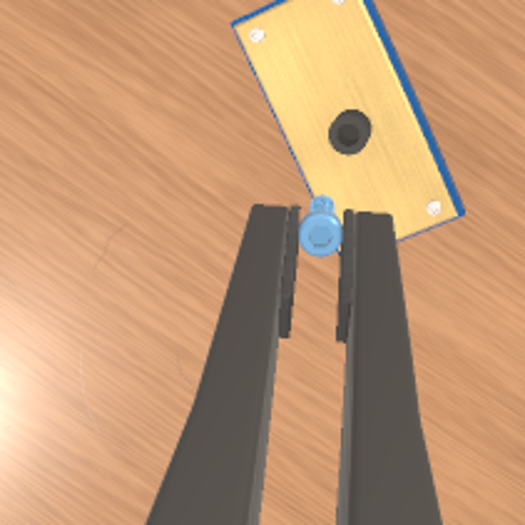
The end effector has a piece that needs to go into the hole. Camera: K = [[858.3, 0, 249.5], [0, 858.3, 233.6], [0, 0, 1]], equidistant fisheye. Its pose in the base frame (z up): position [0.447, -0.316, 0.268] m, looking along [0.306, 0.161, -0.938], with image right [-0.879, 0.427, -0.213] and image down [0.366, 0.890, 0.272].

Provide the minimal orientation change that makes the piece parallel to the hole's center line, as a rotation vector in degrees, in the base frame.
[3, 6, 0]
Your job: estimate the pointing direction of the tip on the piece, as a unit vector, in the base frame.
[0.10, -0.06, -0.99]
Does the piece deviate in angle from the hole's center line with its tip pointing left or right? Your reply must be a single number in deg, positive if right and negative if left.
-7
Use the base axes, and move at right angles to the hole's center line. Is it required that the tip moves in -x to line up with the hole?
no
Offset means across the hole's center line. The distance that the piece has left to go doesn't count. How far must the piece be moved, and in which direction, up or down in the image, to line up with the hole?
2 mm up
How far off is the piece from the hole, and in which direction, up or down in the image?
2 mm down
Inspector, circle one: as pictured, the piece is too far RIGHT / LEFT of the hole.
Right
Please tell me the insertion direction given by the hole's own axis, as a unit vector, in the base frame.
[0.00, 0.00, -1.00]
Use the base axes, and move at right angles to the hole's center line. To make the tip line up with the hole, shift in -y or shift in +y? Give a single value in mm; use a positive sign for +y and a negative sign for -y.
-3
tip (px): (322, 206)
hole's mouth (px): (348, 135)
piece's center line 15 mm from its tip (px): (320, 228)
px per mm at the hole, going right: 3.5
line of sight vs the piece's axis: 15°
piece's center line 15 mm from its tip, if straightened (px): (311, 226)
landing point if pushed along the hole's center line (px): (358, 141)
